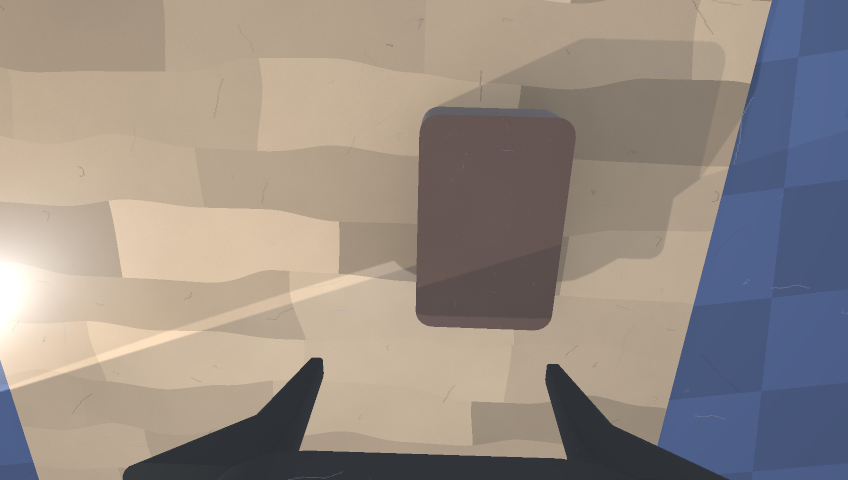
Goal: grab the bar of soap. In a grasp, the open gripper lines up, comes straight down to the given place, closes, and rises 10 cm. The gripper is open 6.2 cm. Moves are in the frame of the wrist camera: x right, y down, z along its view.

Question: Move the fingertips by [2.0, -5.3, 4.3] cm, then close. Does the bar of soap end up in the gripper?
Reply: Yes.

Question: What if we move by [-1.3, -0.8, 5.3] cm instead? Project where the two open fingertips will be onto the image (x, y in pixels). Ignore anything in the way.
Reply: [317, 310] and [478, 314]

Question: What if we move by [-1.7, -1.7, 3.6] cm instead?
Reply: [294, 292] and [470, 296]

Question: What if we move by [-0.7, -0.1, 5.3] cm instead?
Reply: [334, 329] and [494, 333]

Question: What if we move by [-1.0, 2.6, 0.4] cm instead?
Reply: [291, 452] and [507, 459]

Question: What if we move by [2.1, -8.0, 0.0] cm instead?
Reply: [396, 80] and [620, 82]
